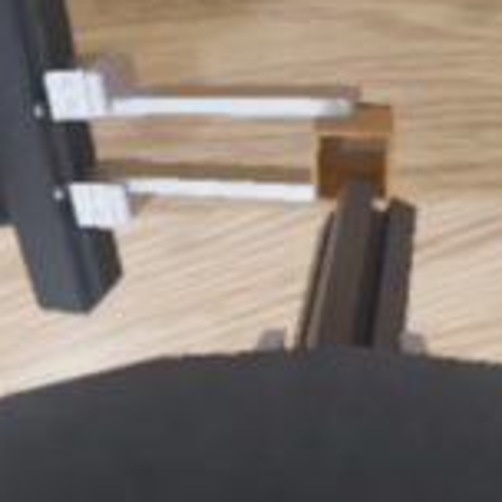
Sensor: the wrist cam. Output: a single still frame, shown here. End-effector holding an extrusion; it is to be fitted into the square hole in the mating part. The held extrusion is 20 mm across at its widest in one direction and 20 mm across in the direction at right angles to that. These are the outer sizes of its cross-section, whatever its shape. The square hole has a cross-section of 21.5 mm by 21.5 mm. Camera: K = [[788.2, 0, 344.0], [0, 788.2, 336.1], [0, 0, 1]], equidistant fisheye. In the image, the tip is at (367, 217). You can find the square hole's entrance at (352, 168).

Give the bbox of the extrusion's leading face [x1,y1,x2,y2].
[319, 175, 417, 256]
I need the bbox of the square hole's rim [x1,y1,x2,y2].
[317, 135, 389, 200]
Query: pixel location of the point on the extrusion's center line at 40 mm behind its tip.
(350, 319)
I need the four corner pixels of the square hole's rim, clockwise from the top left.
(317, 135), (389, 137), (386, 200), (317, 198)
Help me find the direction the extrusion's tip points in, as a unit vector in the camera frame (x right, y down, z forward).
[0.12, -0.71, 0.70]
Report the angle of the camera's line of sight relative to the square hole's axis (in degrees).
25 degrees
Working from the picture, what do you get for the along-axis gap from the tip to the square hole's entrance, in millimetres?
31 mm
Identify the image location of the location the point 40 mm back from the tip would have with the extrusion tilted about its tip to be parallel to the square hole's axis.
(369, 301)
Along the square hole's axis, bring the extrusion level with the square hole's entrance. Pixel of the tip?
(366, 168)
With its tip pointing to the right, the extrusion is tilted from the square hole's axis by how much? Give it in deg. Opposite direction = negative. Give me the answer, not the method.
6
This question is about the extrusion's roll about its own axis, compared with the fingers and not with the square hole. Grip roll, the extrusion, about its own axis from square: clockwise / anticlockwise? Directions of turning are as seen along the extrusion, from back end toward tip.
Clockwise
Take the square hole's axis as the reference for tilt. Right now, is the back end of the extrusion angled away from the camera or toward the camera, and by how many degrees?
Away from the camera, 8 degrees
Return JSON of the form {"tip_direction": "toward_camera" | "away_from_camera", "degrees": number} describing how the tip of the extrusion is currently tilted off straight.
{"tip_direction": "toward_camera", "degrees": 8}
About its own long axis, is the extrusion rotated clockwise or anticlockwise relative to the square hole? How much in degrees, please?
Clockwise, 24 degrees
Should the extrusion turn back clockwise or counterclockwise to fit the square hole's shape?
counterclockwise
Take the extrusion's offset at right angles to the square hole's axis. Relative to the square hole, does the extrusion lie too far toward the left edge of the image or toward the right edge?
It lies too far toward the right edge.
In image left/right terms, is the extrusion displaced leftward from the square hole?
No
